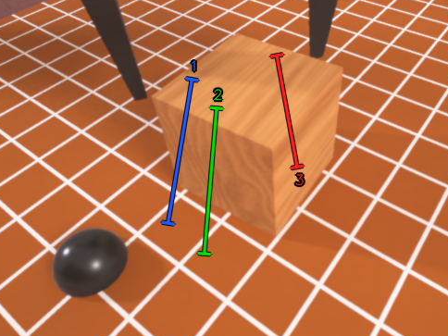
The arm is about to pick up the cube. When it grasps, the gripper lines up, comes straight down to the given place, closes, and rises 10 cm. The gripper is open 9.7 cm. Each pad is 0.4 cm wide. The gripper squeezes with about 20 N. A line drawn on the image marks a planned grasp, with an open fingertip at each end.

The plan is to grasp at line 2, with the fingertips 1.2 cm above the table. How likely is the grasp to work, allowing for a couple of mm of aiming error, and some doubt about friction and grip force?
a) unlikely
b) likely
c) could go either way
a
